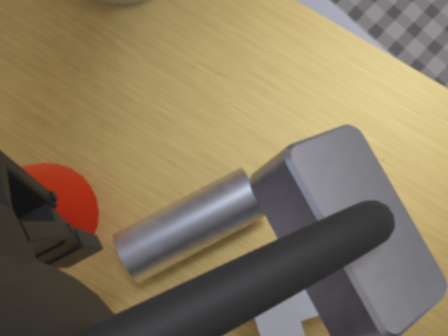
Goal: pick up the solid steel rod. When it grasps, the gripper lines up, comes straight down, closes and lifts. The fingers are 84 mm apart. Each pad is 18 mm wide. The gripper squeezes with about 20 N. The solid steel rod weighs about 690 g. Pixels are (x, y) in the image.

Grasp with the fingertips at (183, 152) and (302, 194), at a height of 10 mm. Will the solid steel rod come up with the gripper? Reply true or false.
false
